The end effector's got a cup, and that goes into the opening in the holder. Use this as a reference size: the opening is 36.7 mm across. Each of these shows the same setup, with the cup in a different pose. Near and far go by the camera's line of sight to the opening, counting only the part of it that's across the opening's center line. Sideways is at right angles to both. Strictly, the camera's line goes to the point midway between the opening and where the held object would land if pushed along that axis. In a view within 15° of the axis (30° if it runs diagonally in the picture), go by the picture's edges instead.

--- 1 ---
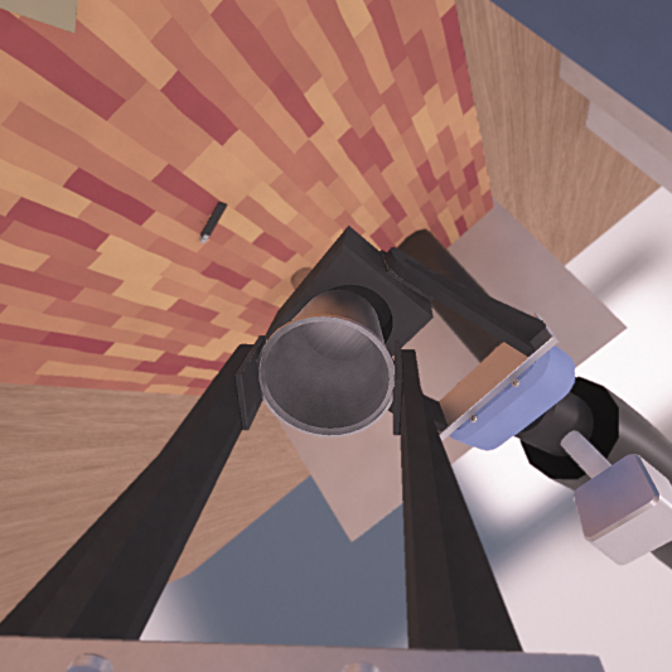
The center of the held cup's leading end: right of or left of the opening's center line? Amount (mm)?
4.8 mm left
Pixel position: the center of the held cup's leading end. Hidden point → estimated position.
(340, 327)

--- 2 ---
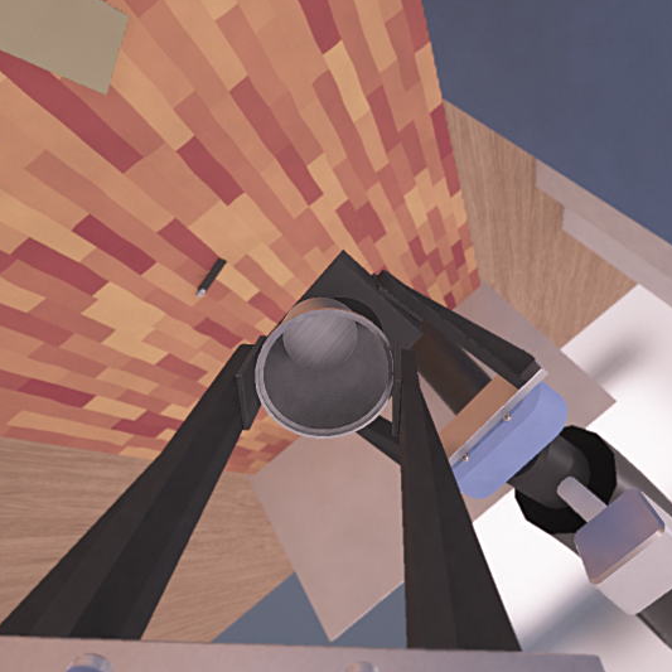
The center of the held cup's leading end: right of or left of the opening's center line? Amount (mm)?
9.2 mm left
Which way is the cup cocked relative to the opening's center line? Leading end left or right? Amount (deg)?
11° left
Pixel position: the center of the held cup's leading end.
(320, 335)

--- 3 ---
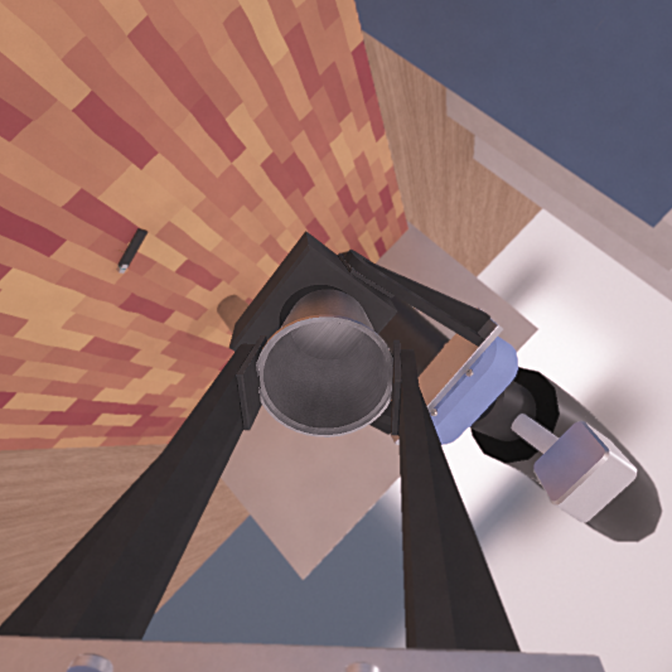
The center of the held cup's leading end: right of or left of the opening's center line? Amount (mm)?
3.2 mm right
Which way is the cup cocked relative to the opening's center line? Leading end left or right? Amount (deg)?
6° right
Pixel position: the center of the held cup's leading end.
(328, 326)

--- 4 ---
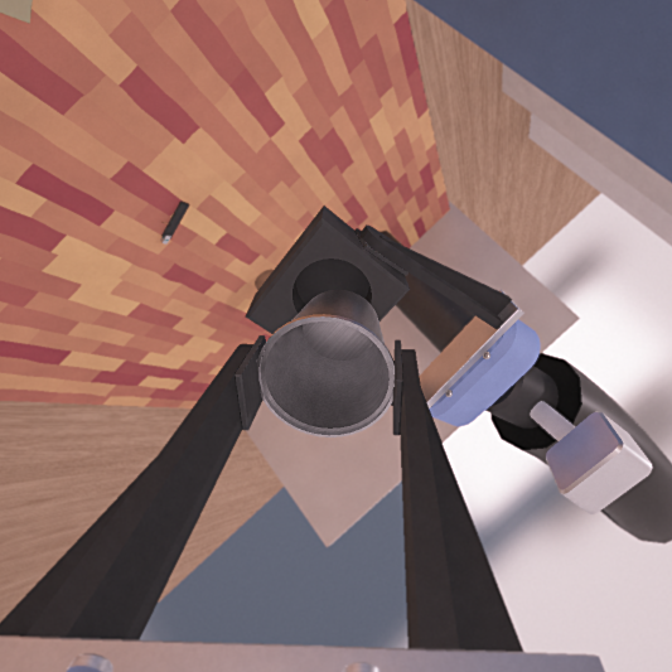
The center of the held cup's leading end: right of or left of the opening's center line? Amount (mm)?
3.6 mm right
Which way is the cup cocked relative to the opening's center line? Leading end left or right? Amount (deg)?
6° right
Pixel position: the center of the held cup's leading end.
(340, 327)

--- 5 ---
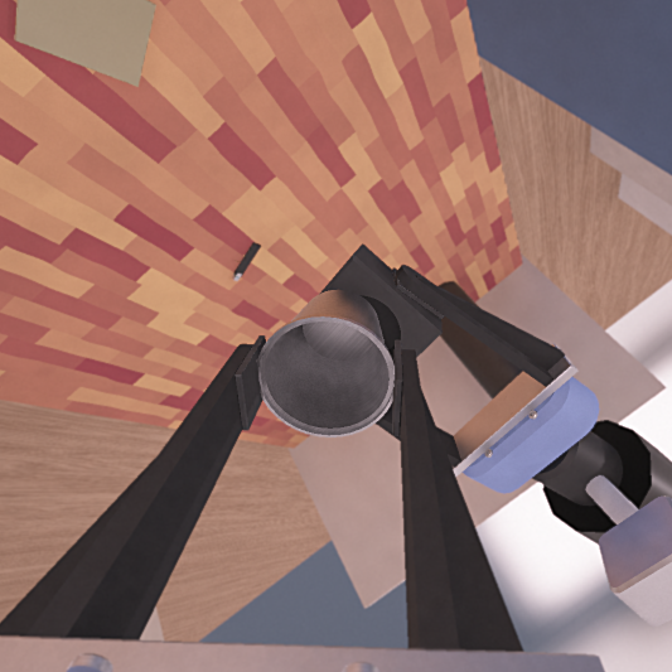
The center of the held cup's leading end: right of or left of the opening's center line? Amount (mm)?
9.4 mm left
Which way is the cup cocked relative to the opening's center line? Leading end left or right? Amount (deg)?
6° left
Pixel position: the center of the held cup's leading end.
(340, 327)

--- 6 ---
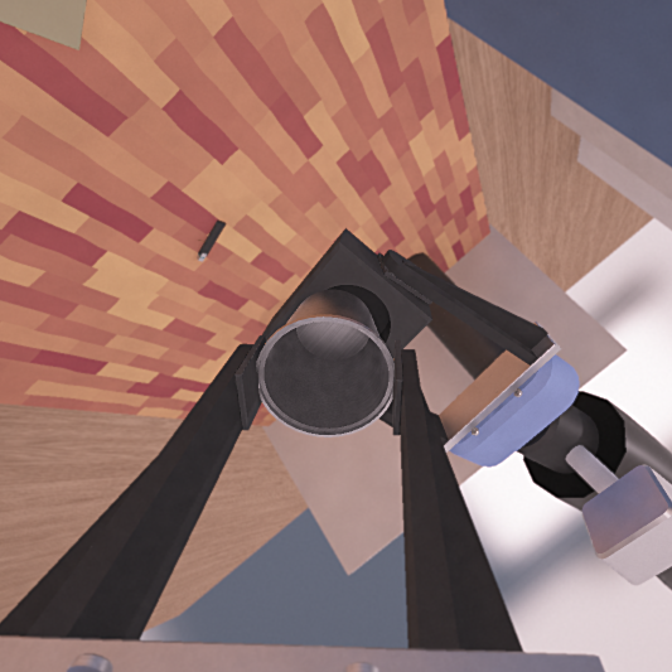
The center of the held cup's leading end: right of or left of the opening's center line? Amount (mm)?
6.0 mm left
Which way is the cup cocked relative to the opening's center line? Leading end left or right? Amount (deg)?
3° left
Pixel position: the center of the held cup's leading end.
(333, 326)

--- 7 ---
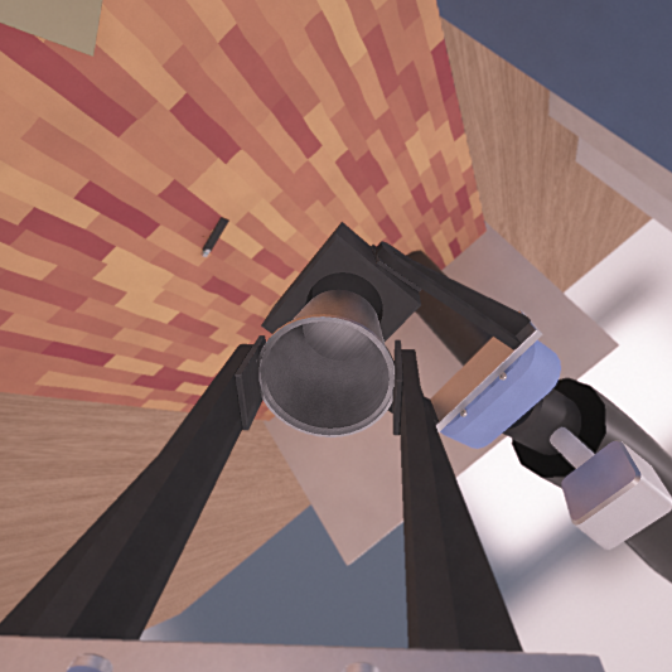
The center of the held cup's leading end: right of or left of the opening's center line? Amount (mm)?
0.0 mm
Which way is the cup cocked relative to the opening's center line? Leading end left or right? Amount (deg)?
0°
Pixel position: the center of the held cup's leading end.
(340, 327)

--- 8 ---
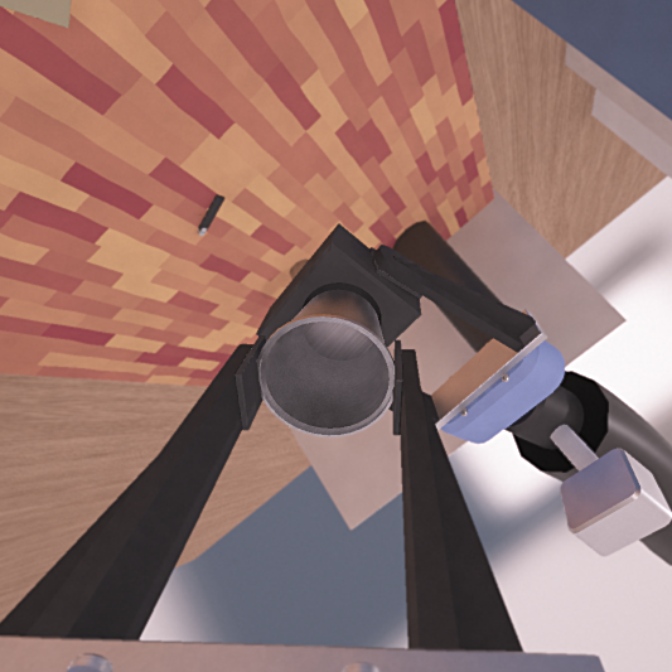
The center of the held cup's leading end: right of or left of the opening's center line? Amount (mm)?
0.1 mm right
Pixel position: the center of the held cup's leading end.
(340, 327)
